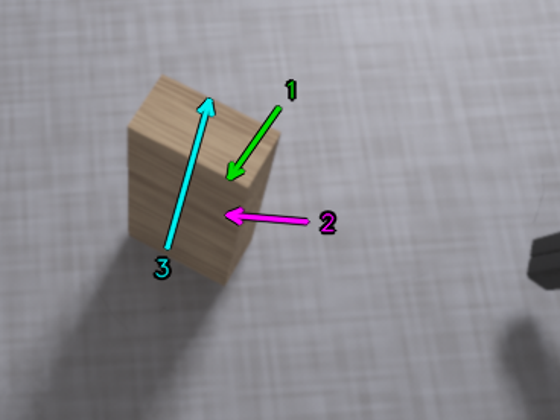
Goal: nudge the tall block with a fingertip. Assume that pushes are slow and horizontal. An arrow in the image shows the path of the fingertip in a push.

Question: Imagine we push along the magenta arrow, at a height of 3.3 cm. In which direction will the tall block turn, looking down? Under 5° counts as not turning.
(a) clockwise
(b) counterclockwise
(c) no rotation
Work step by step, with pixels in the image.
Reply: The push goes from (306, 221) to (228, 215).
In the image, it goes mostly left.
The center of mass is at (196, 189). Projected to the push's height, it's at (193, 212).
The push's line passes through the center of mass.
Pushing left, through the center of mass, slides it with almost no turn.
Answer: c
